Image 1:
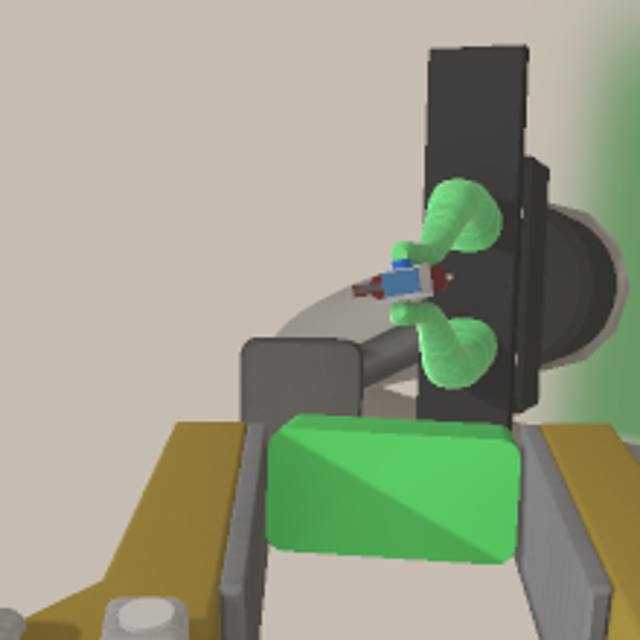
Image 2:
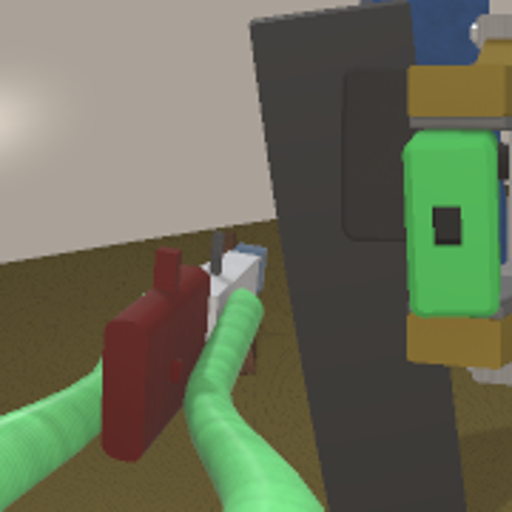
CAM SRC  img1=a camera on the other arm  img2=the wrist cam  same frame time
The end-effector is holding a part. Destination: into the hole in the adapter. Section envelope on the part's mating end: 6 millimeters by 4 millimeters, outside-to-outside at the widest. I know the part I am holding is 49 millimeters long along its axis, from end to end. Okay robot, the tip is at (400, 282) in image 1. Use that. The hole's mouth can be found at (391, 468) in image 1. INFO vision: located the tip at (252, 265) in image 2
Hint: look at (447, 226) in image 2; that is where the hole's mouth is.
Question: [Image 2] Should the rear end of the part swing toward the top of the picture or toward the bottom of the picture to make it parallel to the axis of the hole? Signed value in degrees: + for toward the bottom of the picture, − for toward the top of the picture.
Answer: 0.0

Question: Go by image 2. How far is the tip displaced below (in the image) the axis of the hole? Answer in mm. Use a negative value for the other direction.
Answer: -0.7

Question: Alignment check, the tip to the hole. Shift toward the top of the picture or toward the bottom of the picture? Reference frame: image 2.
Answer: Down

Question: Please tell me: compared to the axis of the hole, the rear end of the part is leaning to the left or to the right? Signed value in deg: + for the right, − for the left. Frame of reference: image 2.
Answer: 0.1

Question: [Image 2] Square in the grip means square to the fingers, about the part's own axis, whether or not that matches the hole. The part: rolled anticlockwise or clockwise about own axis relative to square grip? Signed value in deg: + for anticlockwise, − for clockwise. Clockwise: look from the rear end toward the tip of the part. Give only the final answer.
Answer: -10.2

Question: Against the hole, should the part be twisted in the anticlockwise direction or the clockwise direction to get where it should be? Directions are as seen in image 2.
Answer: anticlockwise

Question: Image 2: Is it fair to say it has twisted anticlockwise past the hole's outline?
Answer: No
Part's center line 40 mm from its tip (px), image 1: (410, 283)
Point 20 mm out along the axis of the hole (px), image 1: (398, 447)
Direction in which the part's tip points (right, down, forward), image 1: [-0.10, 0.10, -0.99]
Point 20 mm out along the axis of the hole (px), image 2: (438, 254)
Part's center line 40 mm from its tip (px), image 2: (154, 361)
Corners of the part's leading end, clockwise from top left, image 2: (240, 242), (267, 247), (263, 287), (236, 282)
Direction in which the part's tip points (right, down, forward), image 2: [0.03, -0.24, 0.97]
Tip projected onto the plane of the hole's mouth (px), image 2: (297, 221)
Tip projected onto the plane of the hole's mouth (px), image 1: (389, 282)

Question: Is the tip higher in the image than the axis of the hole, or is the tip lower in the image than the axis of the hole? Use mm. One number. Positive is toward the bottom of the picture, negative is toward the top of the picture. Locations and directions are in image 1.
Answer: -25.8

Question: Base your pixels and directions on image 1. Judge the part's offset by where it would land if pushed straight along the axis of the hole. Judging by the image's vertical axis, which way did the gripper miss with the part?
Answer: Up
